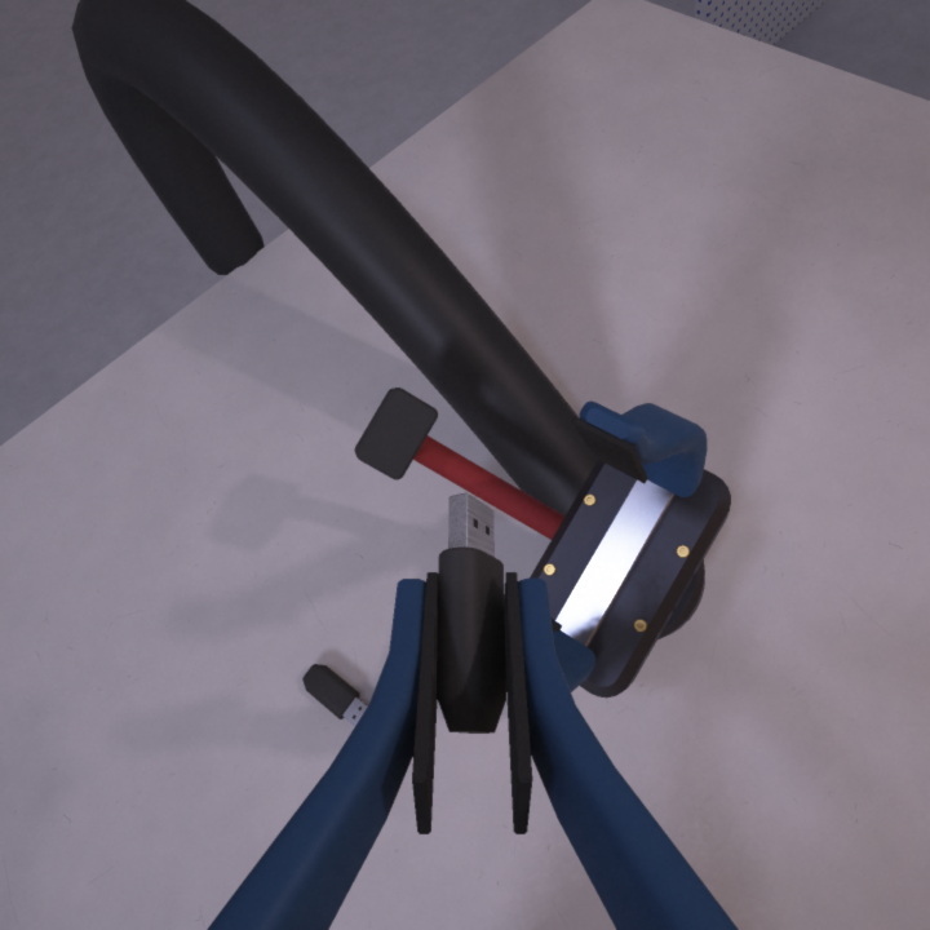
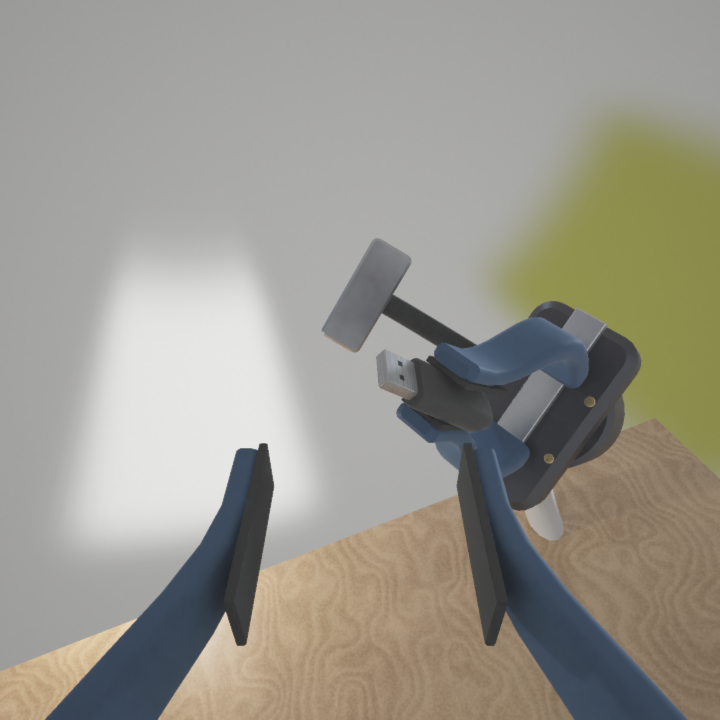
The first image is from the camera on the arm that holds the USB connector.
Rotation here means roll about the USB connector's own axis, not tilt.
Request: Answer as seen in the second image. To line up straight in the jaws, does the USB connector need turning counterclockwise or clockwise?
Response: counterclockwise
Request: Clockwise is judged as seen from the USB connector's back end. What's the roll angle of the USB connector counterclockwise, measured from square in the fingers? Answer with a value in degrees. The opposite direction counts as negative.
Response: +29
